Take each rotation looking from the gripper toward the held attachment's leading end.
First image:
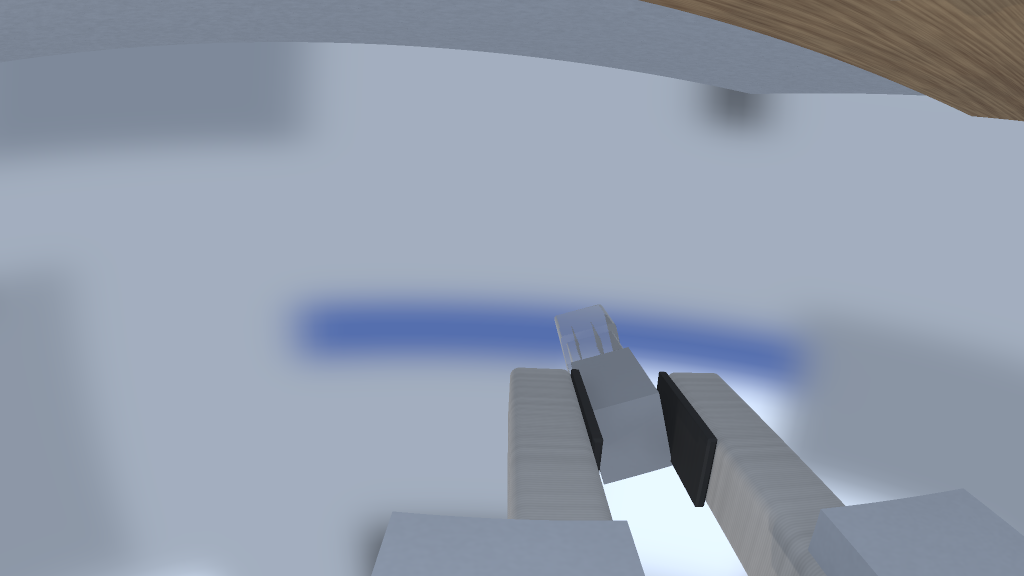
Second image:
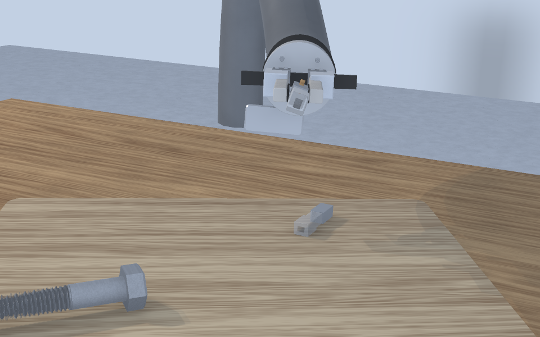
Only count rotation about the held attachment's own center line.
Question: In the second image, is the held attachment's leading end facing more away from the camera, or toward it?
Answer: toward

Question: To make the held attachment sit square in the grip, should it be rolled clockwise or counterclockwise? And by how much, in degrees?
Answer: clockwise, 18°

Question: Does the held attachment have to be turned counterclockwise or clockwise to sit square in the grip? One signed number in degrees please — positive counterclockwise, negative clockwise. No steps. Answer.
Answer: -18

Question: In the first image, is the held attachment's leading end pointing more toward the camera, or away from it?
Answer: away
